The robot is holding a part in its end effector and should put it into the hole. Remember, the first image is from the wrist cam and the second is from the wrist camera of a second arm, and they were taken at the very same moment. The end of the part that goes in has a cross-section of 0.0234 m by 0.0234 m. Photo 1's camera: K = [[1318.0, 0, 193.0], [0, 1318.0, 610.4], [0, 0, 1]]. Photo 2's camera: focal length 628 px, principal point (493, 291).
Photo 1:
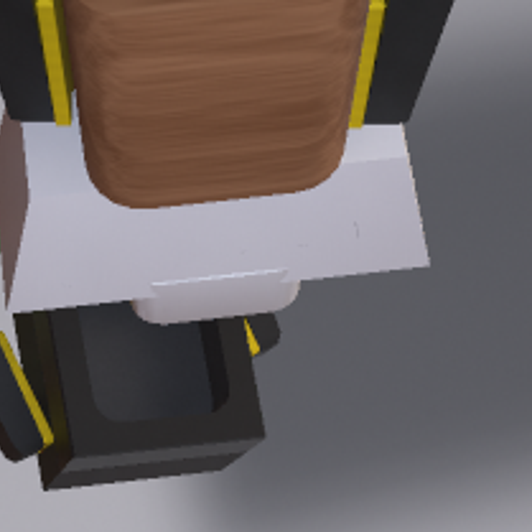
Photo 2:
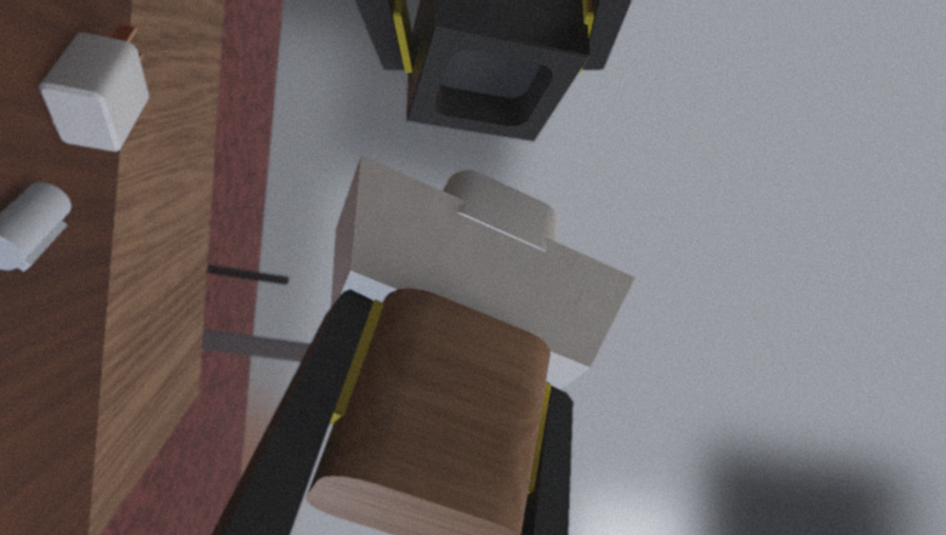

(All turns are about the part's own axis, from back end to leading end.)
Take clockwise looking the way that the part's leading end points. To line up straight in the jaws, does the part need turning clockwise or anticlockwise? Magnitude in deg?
8 deg clockwise
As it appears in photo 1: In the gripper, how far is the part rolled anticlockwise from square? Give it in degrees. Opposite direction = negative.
8
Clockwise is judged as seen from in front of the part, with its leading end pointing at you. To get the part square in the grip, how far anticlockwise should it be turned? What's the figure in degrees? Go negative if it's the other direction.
8
